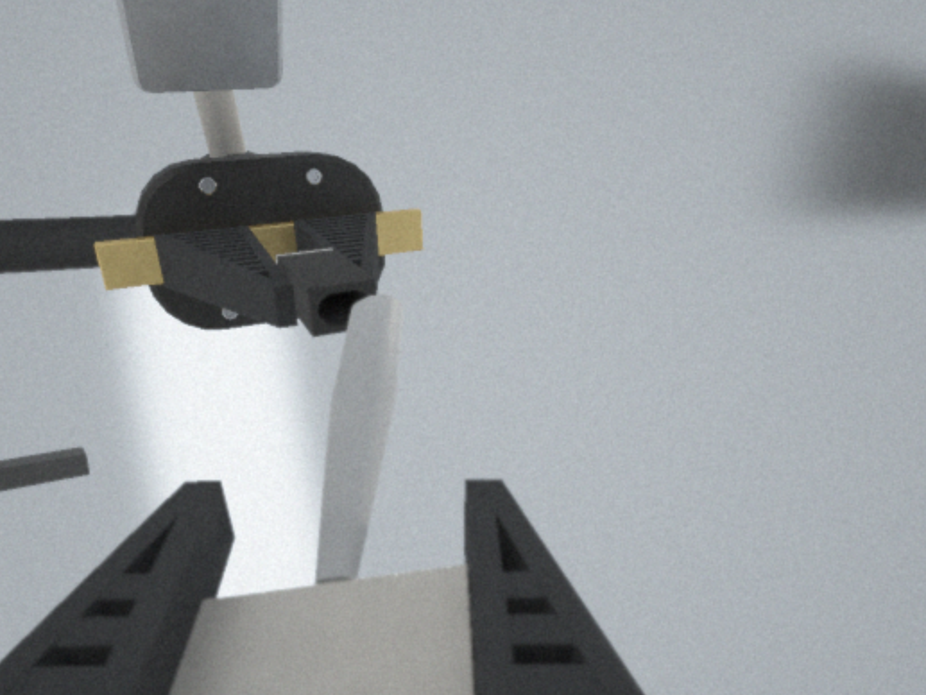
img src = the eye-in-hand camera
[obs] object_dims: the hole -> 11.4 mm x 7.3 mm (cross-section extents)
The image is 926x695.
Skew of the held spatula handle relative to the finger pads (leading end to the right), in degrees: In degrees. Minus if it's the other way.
0.0

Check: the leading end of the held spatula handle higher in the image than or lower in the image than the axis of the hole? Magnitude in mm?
3.1 mm higher

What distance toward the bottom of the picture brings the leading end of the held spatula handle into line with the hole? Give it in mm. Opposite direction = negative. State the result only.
3.1

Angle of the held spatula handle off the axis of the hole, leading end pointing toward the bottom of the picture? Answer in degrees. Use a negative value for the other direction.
-10.9

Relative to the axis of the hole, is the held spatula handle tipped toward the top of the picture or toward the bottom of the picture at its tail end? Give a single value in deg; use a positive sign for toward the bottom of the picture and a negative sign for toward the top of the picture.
10.9

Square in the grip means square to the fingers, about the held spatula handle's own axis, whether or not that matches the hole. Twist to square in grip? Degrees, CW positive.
+10.8°

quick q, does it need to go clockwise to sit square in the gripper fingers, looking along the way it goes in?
yes

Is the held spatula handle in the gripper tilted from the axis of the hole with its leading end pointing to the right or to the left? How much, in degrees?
21.6 degrees right

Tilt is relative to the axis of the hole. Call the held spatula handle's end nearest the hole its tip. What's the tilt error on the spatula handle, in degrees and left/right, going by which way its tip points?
21.6° right

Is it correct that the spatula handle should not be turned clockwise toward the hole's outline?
No

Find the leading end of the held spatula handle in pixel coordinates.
[378, 303]

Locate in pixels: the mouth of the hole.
[344, 308]

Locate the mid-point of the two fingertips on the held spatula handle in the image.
[346, 509]

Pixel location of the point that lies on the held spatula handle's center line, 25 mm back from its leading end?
[368, 368]

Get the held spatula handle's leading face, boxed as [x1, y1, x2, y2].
[363, 293, 393, 312]

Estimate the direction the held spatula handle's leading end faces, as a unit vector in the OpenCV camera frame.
[0.00, -0.56, 0.83]

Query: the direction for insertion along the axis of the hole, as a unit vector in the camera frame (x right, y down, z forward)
[-0.38, -0.37, 0.85]

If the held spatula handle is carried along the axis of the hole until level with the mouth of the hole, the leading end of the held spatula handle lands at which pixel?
[364, 292]
